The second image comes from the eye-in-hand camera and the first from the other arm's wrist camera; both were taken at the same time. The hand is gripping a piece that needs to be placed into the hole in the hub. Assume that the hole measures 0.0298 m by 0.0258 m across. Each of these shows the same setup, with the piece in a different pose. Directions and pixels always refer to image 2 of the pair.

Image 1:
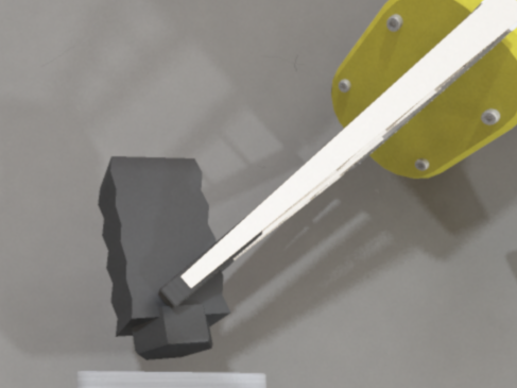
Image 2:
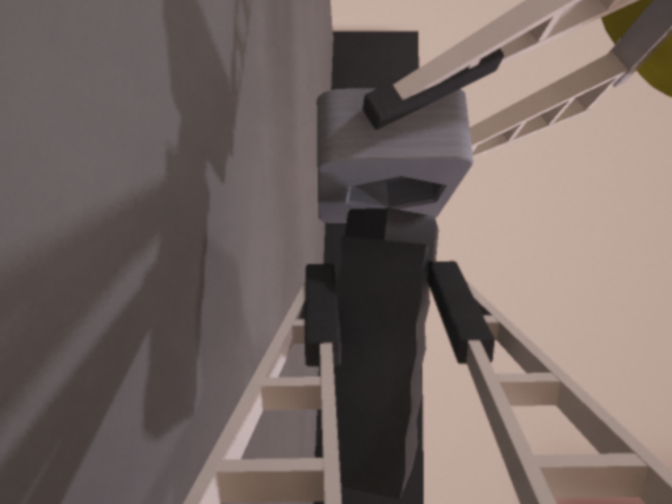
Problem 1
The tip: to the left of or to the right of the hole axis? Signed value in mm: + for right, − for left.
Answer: 0

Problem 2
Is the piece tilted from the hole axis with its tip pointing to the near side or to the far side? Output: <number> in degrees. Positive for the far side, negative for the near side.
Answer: -6.5

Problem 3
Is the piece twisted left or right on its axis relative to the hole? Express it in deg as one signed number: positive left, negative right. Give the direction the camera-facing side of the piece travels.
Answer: 13.6

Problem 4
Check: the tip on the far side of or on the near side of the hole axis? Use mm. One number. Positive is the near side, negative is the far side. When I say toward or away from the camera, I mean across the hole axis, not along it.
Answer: 3

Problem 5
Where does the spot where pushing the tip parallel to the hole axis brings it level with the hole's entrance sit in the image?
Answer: (392, 192)

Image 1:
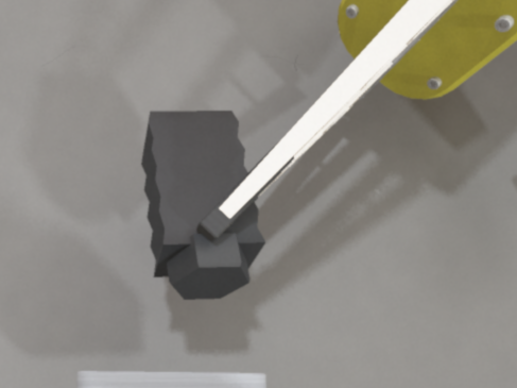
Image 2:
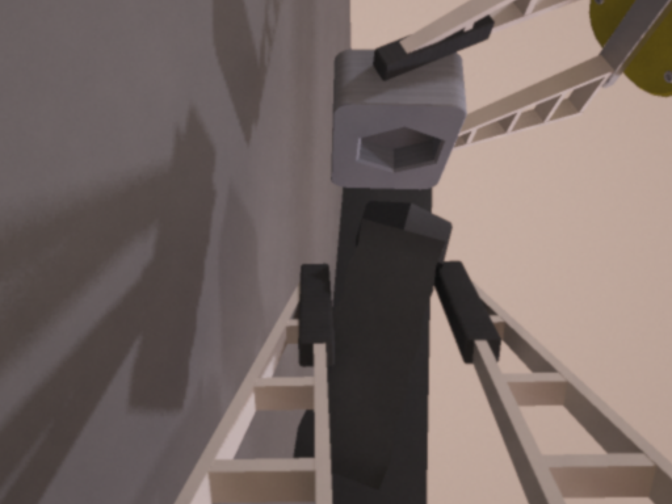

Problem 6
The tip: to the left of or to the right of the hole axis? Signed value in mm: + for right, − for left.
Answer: 2

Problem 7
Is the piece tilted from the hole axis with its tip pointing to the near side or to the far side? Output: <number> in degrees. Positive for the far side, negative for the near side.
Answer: -1.8

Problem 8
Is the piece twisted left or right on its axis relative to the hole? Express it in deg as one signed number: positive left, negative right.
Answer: 4.0

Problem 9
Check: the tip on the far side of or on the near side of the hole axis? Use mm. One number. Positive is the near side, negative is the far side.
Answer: 14

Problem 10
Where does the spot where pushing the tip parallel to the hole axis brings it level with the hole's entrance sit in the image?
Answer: (405, 129)

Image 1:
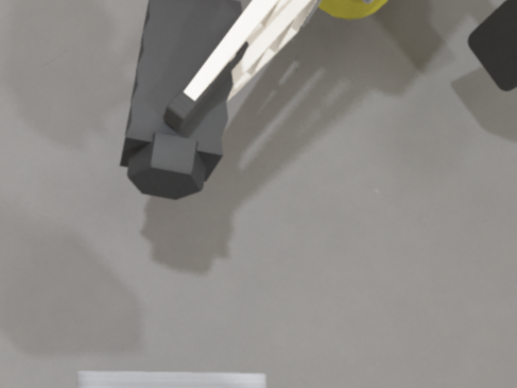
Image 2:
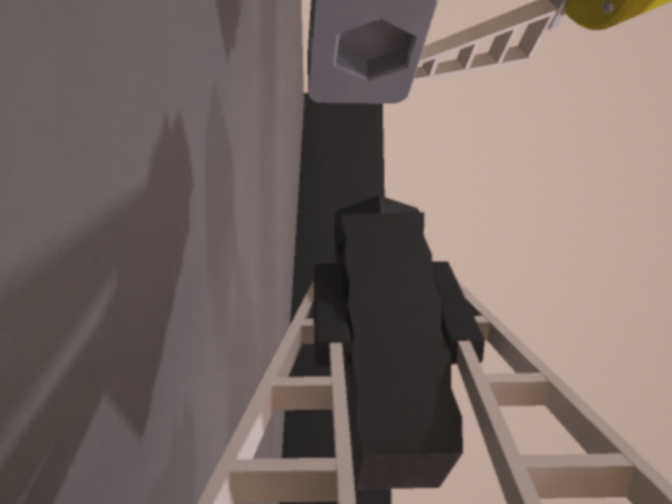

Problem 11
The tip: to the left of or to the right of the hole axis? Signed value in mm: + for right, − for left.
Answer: -5

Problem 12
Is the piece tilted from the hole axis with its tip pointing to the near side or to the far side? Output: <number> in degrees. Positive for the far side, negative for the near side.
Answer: 8.7

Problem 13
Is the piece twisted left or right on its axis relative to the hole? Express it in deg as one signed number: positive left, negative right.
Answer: 4.0

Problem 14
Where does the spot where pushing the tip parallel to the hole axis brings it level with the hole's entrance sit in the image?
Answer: (360, 52)

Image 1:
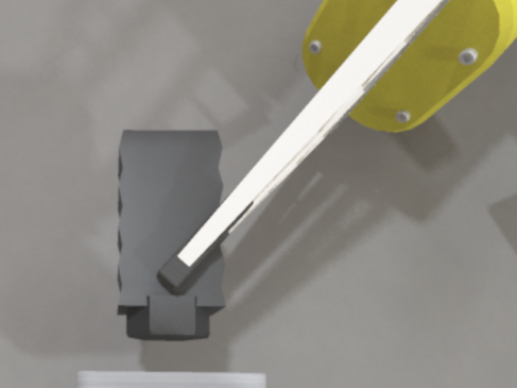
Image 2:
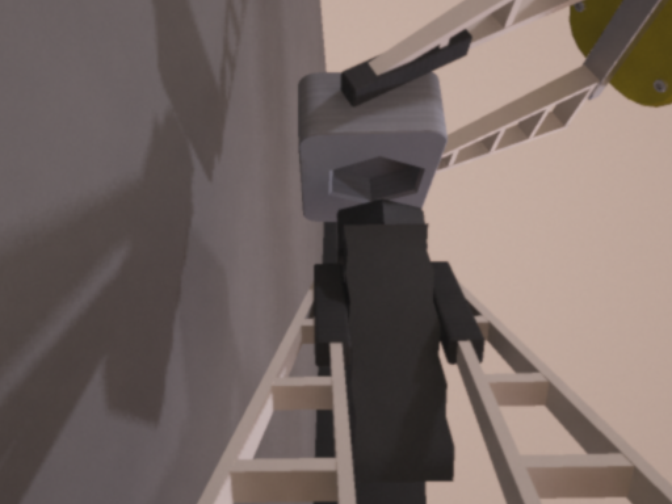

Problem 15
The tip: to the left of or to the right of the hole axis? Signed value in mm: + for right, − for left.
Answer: 0

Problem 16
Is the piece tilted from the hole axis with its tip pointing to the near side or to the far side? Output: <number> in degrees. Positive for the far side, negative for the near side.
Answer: 0.0

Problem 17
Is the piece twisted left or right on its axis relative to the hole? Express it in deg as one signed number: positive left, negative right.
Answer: 0.0

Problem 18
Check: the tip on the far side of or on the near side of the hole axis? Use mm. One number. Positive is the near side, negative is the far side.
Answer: 0

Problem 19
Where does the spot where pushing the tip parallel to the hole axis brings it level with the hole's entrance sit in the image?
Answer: (375, 182)
